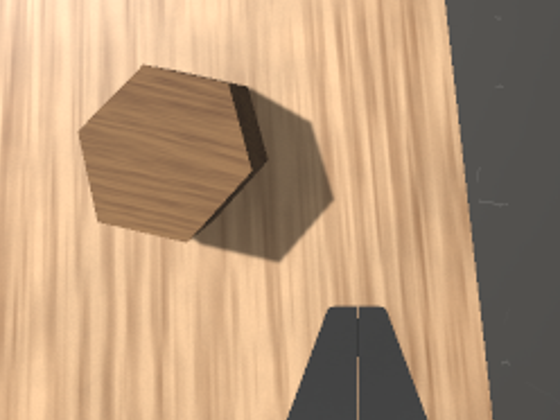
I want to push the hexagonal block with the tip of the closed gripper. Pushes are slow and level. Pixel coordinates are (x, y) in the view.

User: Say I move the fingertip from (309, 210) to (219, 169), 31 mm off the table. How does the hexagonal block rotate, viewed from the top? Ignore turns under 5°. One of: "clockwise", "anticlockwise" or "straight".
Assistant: straight
